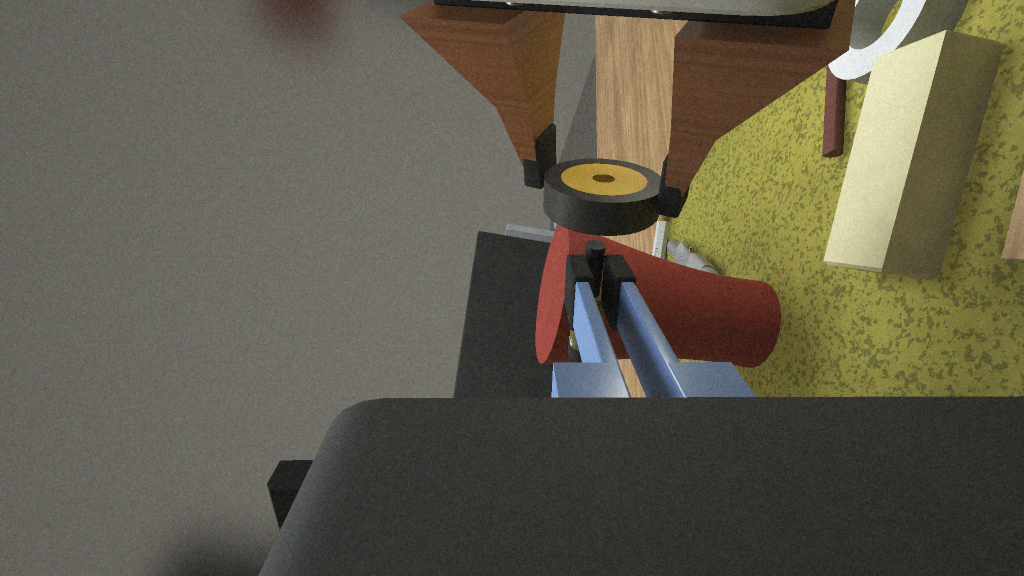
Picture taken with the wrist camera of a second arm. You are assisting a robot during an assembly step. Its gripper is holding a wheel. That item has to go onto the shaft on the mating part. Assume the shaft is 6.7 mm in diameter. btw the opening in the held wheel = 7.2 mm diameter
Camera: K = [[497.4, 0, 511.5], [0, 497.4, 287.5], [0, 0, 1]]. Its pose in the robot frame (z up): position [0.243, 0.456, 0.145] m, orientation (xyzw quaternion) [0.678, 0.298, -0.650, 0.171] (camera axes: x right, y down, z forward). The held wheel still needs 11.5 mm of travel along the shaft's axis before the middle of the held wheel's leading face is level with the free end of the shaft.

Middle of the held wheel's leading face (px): (599, 210)
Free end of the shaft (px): (595, 244)
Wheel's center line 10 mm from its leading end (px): (603, 181)
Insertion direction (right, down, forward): [-0.01, 0.83, 0.56]
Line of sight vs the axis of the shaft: 61°
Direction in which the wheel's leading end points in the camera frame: [-0.01, 0.83, 0.55]
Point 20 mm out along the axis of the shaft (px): (602, 189)
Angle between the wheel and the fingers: 11°
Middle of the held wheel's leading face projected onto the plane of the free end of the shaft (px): (596, 241)
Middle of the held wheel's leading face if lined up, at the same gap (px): (599, 213)

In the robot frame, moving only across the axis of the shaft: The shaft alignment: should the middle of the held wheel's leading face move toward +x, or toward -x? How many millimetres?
+x, 2.4 mm

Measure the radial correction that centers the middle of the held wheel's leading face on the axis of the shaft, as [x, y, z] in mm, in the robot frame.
[2.4, 0.1, 0.4]

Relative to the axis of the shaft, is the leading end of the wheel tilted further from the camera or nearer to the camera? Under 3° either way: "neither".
neither

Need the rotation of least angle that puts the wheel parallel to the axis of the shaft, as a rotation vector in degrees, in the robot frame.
[0, 0, -1]
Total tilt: 1°
